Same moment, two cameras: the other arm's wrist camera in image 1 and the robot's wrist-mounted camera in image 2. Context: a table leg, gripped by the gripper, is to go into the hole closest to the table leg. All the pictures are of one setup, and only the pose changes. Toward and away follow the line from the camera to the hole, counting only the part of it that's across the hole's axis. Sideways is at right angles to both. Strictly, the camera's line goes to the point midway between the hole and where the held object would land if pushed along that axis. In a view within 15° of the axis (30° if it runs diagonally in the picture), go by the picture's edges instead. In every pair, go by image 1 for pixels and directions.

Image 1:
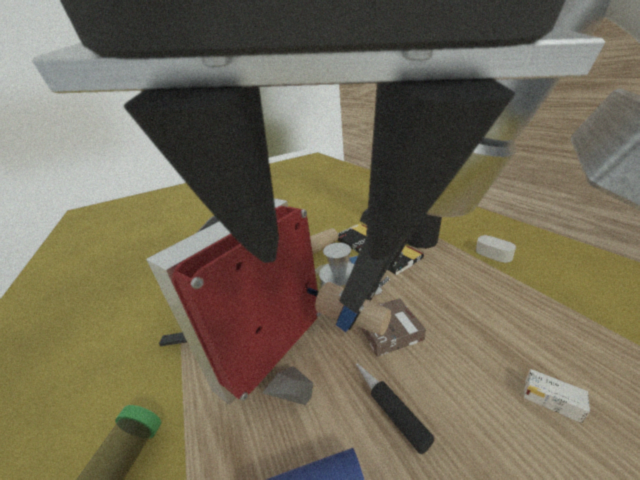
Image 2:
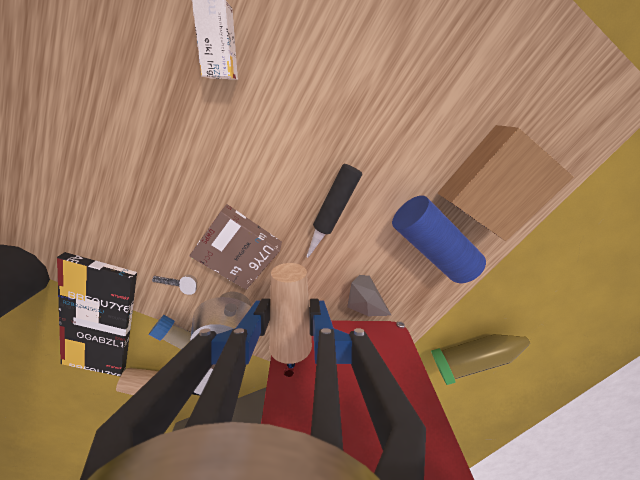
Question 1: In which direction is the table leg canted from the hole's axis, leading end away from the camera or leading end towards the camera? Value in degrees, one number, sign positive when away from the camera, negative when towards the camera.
-2
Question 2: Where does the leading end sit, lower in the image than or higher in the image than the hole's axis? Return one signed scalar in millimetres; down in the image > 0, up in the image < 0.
3.9
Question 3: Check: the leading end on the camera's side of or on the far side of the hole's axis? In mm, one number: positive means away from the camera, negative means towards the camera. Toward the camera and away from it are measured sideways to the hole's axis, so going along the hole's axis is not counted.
2.6

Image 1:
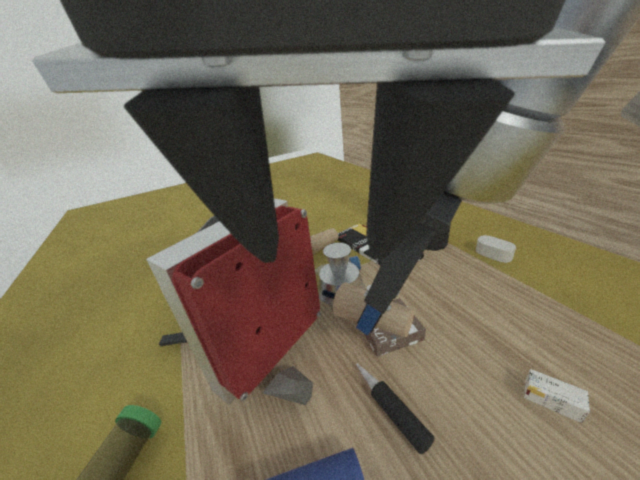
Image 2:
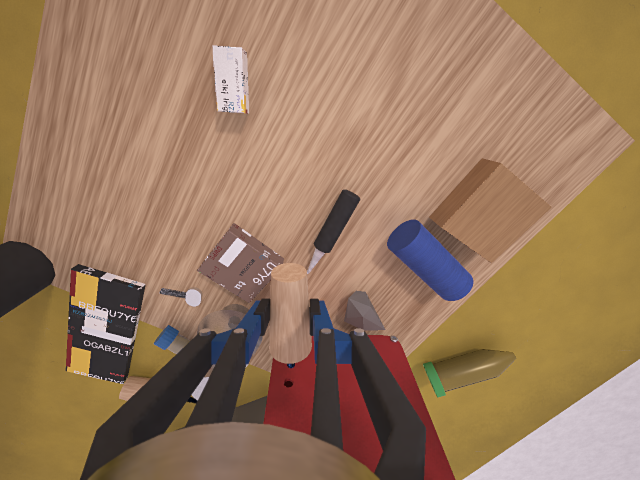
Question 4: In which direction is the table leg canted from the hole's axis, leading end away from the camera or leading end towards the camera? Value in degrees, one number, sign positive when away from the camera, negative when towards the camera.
-2
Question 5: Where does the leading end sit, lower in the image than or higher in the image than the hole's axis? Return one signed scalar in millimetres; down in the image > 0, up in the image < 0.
0.7
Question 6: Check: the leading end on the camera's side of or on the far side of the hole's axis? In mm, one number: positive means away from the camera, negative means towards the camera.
-1.6

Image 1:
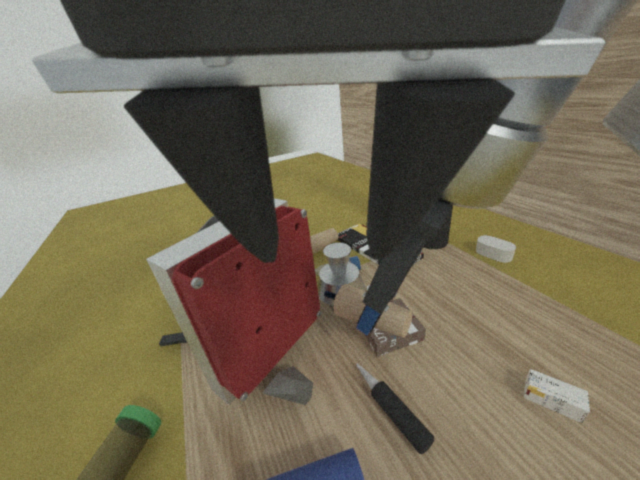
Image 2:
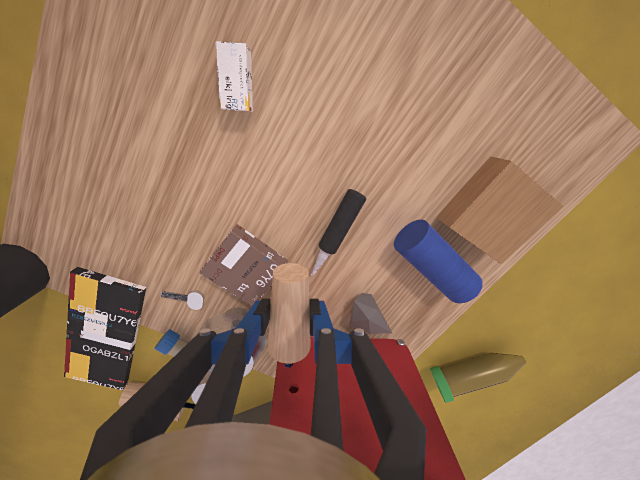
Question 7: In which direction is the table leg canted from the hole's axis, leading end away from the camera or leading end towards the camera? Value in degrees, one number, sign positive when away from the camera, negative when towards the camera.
1
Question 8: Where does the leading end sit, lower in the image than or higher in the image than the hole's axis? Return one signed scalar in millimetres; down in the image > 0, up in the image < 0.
0.7
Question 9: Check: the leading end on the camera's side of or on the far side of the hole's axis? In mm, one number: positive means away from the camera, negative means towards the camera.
7.1
